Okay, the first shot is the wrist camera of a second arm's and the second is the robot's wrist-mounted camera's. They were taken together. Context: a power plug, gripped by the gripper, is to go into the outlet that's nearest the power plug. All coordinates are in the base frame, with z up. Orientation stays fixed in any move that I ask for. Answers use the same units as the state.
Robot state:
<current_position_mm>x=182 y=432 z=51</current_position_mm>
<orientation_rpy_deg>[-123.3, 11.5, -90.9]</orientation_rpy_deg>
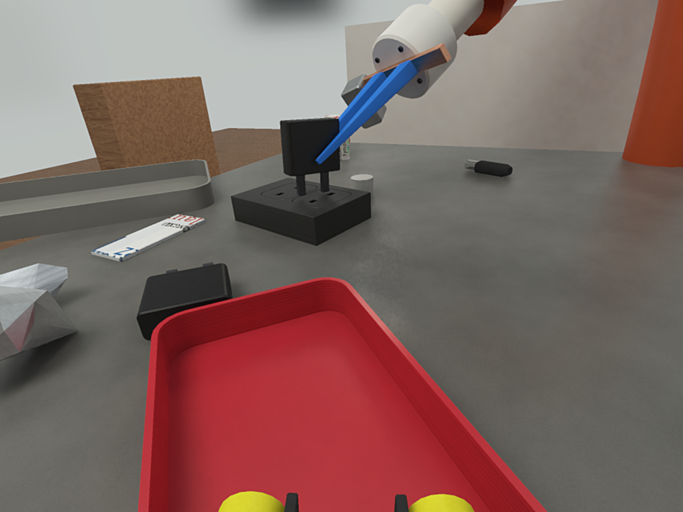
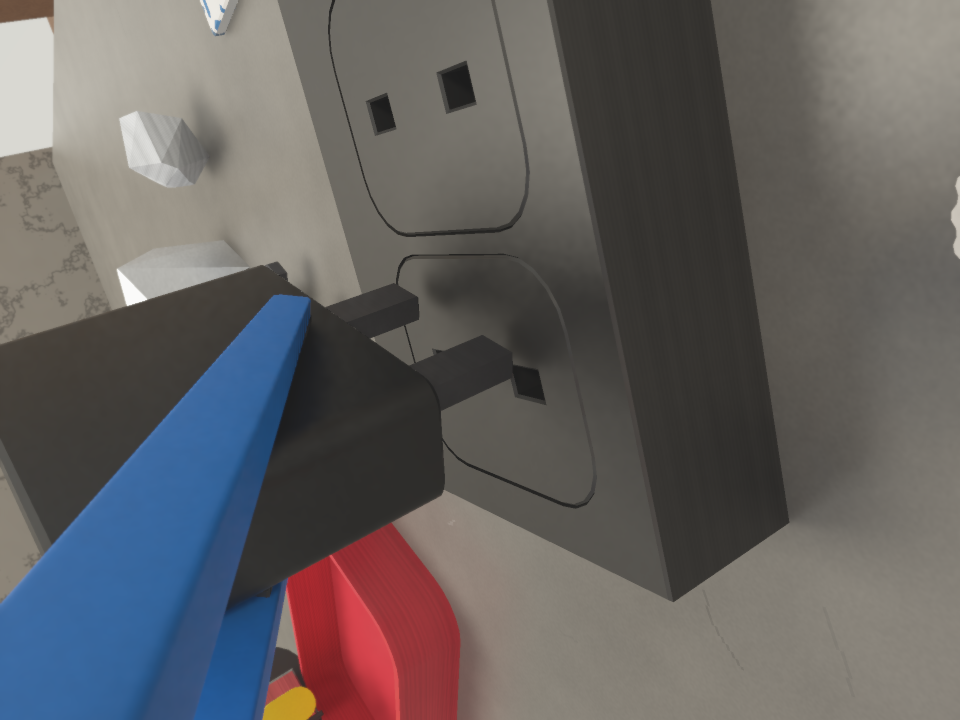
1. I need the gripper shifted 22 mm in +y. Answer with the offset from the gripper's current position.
x=0 y=22 z=0
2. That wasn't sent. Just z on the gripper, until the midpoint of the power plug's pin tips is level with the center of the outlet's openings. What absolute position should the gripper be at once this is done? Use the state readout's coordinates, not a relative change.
x=182 y=432 z=48
